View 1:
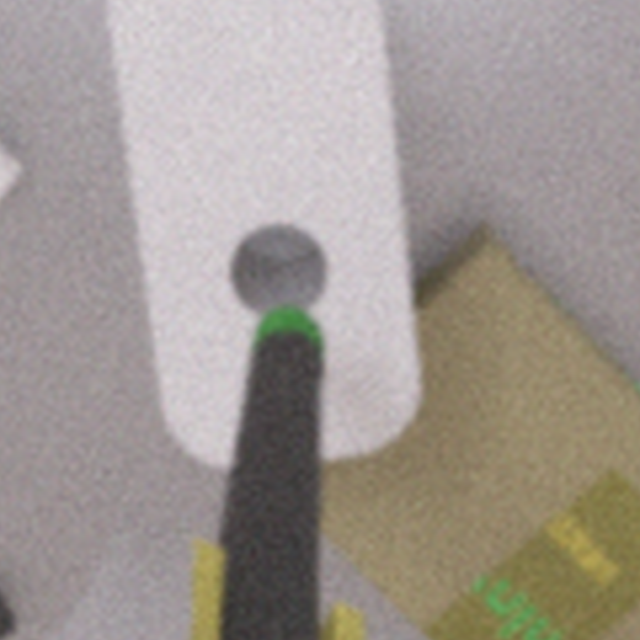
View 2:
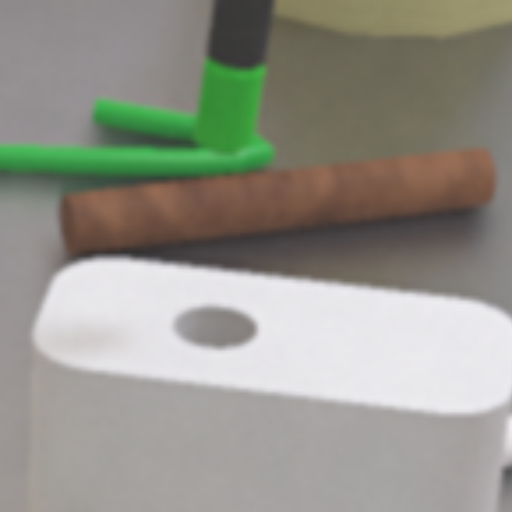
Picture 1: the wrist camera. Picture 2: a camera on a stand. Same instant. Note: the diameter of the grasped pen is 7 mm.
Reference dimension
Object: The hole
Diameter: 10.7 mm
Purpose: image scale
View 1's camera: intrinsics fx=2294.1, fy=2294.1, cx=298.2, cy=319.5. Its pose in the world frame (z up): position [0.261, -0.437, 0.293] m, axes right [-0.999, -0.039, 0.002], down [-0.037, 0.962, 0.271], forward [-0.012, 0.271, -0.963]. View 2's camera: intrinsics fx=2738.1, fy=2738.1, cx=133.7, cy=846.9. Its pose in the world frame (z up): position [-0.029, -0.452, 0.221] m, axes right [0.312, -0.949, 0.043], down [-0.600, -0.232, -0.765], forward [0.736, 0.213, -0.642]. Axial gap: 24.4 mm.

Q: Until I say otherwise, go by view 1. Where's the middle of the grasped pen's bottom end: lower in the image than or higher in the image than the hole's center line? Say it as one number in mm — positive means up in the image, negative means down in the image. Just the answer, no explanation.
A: -0.5
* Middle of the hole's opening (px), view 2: (215, 327)
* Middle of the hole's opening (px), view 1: (278, 272)
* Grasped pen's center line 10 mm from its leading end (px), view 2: (234, 65)
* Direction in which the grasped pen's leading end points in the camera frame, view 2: [-0.12, 0.76, 0.64]
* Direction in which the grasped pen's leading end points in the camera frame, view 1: [0.02, -0.19, 0.98]
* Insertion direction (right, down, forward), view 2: [-0.04, 0.77, 0.64]
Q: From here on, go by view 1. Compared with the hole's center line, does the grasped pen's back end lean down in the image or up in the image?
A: Up
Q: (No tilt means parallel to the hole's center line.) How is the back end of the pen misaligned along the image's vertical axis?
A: Tilted up
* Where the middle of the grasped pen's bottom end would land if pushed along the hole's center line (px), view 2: (209, 330)
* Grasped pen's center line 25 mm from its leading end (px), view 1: (283, 398)
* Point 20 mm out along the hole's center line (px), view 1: (277, 322)
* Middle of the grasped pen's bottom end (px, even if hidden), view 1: (288, 340)
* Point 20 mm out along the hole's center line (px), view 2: (225, 176)
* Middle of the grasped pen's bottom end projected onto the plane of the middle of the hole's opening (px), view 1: (289, 276)
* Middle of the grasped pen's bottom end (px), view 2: (221, 145)
